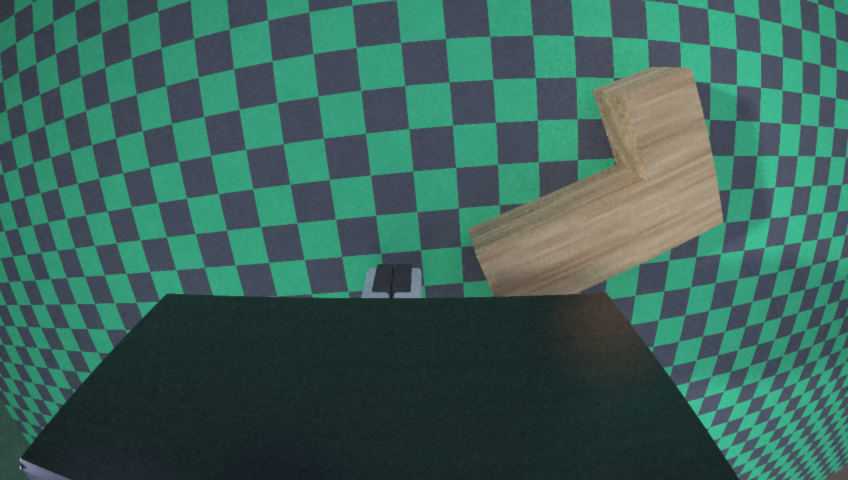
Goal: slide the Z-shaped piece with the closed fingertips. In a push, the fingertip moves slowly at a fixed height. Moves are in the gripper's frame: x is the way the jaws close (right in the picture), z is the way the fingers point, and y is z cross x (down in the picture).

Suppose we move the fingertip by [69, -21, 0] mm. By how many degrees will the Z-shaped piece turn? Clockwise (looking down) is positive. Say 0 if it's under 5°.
0
